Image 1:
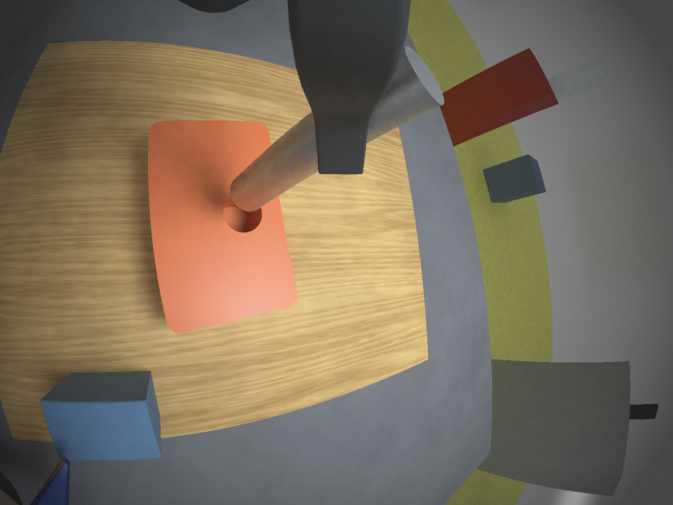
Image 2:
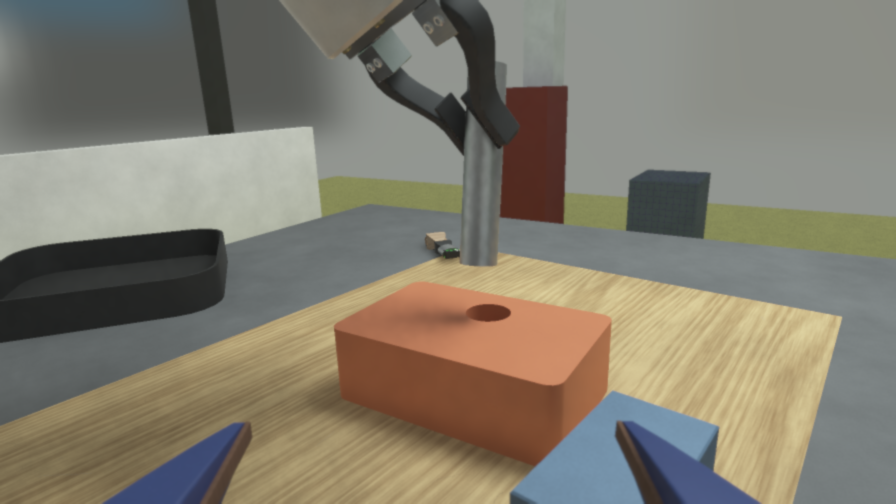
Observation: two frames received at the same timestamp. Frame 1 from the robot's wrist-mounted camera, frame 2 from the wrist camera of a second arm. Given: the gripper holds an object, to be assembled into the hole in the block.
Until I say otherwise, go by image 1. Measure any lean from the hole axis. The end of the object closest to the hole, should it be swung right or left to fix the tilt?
It should be swung right.
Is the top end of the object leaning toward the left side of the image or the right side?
Right side
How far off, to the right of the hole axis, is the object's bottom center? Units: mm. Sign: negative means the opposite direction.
-6.0
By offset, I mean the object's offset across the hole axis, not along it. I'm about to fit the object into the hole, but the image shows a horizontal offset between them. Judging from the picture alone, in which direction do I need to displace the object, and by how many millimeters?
Right, 6.0 mm.
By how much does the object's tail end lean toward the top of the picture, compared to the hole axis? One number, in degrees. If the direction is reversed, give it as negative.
4
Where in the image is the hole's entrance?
(243, 212)
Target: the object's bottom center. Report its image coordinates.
(247, 193)
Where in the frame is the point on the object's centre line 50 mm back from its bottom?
(310, 145)
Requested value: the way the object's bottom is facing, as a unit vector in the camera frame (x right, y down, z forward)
[-0.69, 0.19, 0.69]
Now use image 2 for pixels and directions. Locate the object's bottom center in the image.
(478, 263)
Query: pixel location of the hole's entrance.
(488, 312)
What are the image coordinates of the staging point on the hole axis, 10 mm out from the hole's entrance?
(488, 295)
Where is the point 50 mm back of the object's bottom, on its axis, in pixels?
(482, 165)
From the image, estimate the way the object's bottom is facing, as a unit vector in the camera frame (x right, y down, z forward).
[-0.04, 0.99, 0.12]
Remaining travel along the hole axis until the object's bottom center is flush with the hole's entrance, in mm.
28.7 mm
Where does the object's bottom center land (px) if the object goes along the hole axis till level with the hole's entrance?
(479, 315)
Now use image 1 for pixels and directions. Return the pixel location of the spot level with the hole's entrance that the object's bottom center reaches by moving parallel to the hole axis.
(233, 209)
